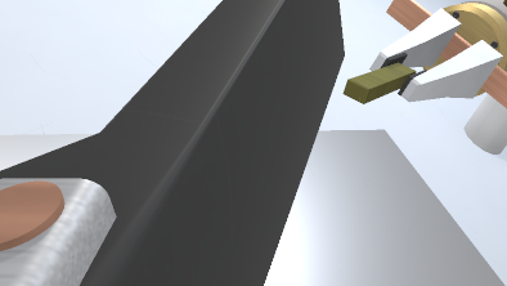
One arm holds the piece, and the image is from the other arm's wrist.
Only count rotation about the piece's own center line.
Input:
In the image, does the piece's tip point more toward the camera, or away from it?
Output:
toward
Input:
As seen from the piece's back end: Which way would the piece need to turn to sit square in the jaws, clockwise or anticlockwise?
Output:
anticlockwise
